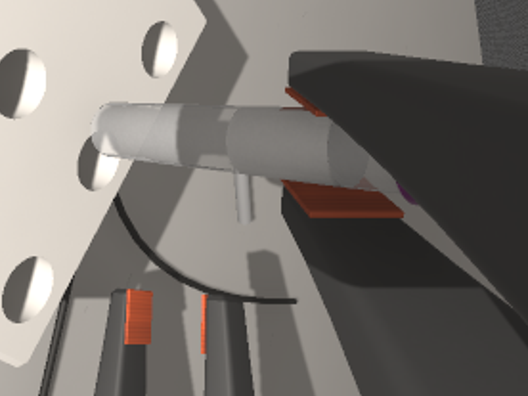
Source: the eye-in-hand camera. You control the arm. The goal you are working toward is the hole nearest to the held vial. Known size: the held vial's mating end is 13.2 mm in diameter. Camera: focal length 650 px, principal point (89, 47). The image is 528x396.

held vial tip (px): (109, 129)
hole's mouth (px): (99, 160)
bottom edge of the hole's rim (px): (90, 190)
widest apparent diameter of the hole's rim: 62 px
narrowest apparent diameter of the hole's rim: 40 px
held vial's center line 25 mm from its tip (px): (184, 135)
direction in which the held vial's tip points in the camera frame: [-0.62, 0.05, 0.79]
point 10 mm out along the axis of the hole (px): (129, 170)
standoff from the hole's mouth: 2.8 mm
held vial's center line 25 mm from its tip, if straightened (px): (193, 152)
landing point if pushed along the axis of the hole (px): (101, 127)

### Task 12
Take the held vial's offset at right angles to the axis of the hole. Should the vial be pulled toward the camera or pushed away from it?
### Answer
pushed

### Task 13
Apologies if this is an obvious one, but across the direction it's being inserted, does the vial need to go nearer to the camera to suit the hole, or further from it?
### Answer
further

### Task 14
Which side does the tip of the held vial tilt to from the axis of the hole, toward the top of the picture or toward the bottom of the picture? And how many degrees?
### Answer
7° down

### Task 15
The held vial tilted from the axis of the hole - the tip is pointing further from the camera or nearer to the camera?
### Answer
further

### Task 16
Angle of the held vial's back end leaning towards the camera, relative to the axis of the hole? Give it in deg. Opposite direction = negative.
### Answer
10
